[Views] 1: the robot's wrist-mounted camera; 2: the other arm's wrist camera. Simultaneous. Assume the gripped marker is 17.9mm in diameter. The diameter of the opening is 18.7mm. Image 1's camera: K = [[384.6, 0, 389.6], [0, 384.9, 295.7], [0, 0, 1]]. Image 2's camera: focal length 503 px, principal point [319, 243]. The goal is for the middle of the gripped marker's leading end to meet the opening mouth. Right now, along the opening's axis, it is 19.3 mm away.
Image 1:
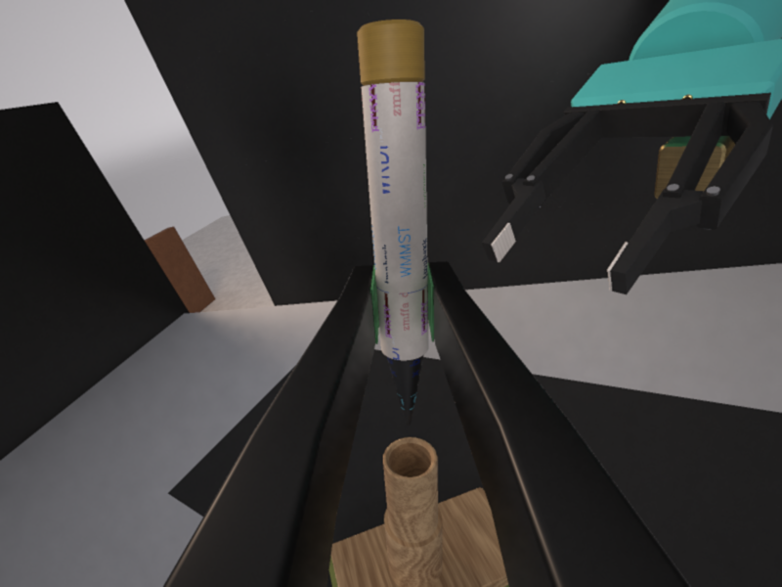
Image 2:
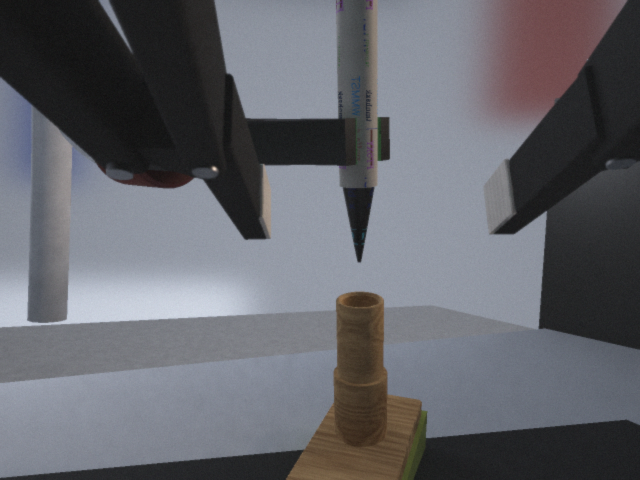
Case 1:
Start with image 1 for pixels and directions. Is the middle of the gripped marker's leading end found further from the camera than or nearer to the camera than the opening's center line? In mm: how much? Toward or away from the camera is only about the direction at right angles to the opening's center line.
0 mm
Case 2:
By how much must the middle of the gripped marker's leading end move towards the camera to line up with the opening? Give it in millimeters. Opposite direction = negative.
0
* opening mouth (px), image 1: [410, 457]
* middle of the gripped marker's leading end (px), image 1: [408, 423]
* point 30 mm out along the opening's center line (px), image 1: [407, 402]
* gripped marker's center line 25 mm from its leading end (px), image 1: [406, 374]
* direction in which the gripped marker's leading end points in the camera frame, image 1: [0.05, 0.91, 0.42]
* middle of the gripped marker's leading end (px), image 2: [359, 262]
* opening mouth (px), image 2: [359, 299]
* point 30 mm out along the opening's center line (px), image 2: [359, 240]
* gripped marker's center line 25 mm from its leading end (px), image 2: [358, 211]
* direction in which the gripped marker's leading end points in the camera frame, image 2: [0.03, 0.97, 0.25]
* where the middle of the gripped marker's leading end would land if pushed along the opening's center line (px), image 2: [359, 299]
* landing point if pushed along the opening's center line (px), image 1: [410, 457]
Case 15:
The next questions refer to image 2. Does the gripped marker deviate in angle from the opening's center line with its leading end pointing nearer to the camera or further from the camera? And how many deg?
0 degrees
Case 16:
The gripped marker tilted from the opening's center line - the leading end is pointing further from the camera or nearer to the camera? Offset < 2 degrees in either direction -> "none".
none
